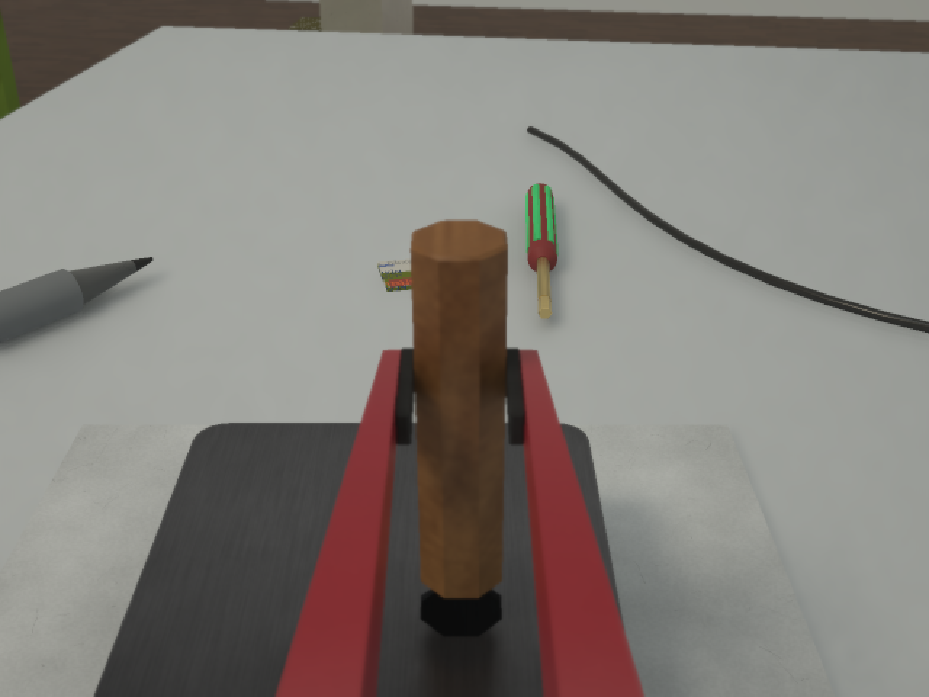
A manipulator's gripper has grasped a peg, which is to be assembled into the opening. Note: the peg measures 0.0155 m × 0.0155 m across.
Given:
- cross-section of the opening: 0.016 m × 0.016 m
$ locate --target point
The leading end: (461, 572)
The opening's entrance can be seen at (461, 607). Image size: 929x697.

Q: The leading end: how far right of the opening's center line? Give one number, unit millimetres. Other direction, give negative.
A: 0.0
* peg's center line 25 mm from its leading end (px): (460, 466)
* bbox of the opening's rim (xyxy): [420, 579, 502, 636]
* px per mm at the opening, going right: 5.1
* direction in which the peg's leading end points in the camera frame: [0.01, 0.87, 0.49]
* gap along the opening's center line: 8.9 mm
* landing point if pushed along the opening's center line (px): (461, 606)
